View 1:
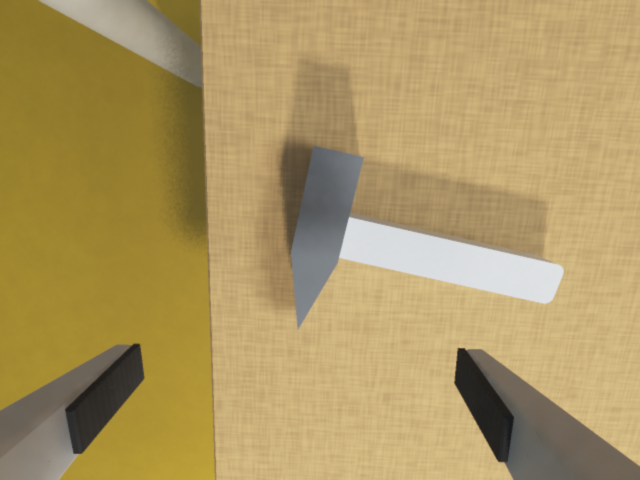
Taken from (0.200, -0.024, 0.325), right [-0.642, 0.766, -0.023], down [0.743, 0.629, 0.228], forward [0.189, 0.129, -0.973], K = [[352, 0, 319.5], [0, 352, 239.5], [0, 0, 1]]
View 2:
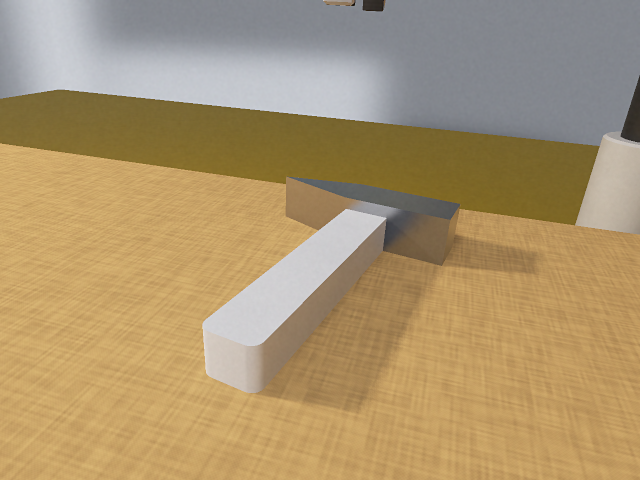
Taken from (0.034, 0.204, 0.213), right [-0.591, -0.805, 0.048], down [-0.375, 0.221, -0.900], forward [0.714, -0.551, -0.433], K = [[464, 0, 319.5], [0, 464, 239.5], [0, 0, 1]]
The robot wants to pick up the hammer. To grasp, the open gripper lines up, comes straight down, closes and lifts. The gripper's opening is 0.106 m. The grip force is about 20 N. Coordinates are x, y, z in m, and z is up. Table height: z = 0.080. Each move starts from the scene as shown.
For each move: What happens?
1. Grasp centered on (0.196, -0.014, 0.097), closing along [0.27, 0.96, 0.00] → A finger hits the hammer on the way in.
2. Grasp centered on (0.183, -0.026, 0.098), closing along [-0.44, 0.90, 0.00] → The fingers miss it, and close on air.
